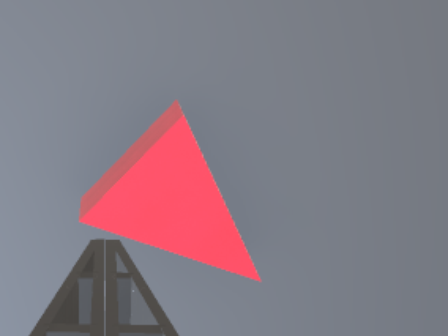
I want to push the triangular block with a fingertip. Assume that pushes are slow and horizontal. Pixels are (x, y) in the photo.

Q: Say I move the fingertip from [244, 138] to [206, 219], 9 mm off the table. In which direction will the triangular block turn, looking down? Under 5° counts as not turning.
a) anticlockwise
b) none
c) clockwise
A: c
